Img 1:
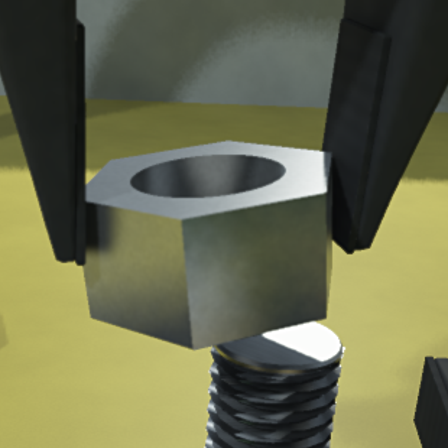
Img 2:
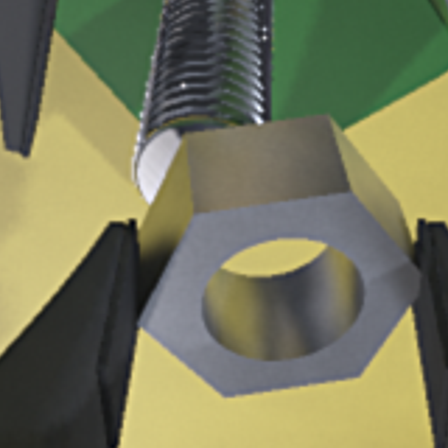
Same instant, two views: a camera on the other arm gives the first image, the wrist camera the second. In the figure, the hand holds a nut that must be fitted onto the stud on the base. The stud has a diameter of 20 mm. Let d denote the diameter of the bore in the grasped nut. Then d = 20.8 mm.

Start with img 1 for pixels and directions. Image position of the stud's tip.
(278, 338)
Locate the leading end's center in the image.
(216, 292)
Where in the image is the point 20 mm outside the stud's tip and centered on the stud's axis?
(291, 204)
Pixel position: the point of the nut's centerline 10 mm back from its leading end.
(211, 225)
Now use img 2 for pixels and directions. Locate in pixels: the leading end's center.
(266, 219)
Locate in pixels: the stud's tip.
(201, 177)
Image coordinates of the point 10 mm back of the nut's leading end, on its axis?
(276, 266)
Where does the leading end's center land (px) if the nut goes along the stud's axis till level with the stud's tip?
(267, 189)
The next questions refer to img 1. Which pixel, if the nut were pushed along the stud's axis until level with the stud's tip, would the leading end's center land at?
(213, 336)
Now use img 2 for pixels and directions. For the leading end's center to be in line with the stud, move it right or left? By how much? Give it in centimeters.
Left, 0.94 cm
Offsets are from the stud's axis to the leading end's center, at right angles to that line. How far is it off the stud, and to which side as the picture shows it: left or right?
9.4 mm to the right
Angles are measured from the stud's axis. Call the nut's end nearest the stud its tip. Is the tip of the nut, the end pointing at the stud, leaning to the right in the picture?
No
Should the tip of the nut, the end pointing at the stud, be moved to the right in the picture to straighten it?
Yes
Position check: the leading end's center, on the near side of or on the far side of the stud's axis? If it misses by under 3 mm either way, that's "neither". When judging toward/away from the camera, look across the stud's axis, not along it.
neither
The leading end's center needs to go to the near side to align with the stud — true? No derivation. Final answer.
Yes
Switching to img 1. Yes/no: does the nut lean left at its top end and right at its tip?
yes
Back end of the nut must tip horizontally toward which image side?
Right
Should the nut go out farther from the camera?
Yes
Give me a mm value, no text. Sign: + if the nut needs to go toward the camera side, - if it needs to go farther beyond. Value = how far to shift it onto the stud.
-1.3
